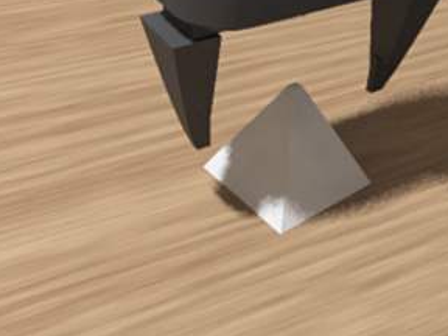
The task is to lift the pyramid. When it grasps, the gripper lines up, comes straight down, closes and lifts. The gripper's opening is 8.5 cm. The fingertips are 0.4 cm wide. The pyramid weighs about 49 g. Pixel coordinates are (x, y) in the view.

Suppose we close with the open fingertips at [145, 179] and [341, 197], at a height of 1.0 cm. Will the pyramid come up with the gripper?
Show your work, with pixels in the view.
Way in: clear.
The fingers overlap it by 1.2 cm from their tips.
They meet a corner or a slope.
That's too steep for friction to hold.
Answer: No
